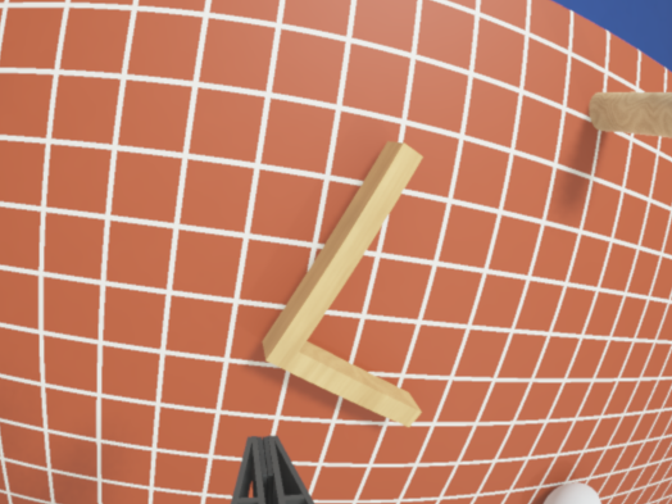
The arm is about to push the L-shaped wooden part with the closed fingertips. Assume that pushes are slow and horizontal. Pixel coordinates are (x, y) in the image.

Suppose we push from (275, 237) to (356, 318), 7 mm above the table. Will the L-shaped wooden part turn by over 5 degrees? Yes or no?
No
